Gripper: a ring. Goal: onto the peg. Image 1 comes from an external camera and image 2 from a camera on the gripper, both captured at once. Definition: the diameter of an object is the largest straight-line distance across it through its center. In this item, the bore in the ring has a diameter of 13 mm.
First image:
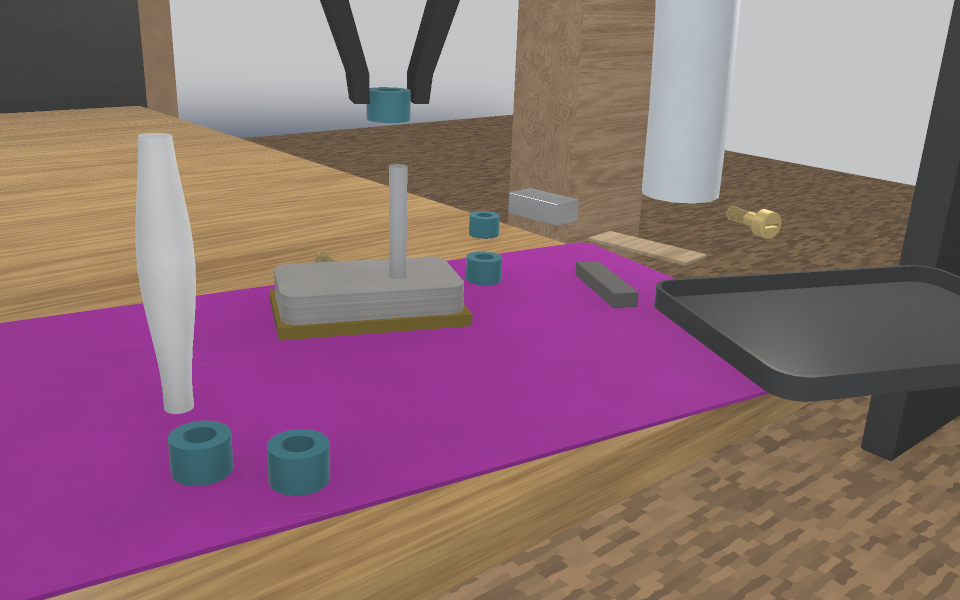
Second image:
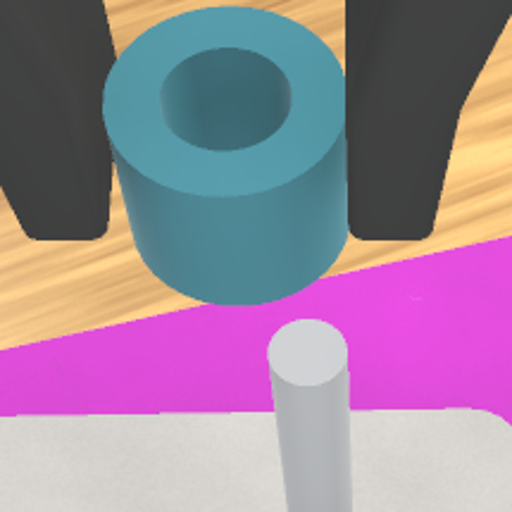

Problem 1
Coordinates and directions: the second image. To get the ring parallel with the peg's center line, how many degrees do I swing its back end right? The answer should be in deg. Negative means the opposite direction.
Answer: 0

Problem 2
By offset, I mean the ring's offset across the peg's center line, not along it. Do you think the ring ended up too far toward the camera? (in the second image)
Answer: Yes

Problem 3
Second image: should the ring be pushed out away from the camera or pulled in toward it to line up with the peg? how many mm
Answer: pushed out away from the camera, 1 mm
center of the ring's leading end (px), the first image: (388, 119)
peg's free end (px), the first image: (398, 165)
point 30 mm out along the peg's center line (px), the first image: (398, 112)
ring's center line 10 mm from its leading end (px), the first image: (388, 101)
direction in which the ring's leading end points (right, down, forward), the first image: [-0.04, 0.94, 0.34]
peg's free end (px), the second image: (307, 352)
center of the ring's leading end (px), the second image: (241, 217)
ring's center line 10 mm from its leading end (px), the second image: (232, 147)
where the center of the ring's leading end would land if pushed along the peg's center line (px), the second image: (260, 363)
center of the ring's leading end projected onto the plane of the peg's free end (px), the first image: (388, 166)
